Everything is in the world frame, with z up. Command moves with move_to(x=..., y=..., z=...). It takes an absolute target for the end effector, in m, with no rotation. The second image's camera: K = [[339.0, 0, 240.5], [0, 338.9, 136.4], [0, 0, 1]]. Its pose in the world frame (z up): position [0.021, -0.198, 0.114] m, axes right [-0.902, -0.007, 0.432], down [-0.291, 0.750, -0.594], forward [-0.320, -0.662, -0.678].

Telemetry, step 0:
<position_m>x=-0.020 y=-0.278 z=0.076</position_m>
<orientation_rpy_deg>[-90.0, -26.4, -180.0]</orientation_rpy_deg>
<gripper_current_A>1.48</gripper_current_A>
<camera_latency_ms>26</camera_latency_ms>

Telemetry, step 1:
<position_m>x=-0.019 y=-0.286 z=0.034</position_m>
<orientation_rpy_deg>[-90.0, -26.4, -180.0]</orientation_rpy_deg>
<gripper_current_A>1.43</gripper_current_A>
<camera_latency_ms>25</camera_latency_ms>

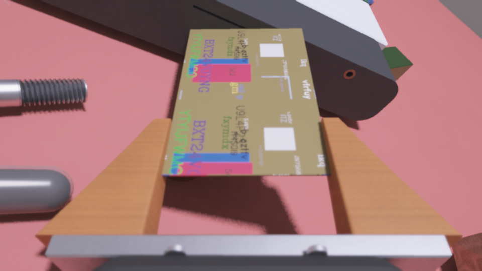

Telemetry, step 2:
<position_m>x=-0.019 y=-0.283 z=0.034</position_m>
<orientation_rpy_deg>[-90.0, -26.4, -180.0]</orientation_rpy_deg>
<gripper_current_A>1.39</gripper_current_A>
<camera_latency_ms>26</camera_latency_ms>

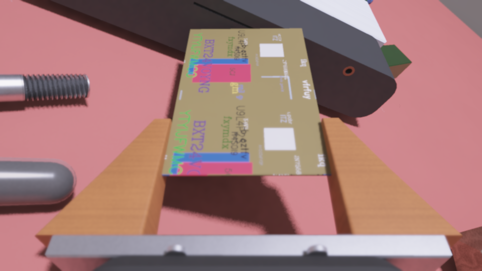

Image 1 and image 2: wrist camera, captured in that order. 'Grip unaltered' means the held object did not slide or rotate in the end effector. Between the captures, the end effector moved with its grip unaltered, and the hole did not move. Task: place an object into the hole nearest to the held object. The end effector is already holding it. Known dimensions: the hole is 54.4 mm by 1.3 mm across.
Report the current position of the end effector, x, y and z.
x=-0.019 y=-0.283 z=0.034
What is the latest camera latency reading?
26 ms
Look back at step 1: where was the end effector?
x=-0.019 y=-0.286 z=0.034
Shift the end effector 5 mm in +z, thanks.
move_to(x=-0.019, y=-0.283, z=0.039)
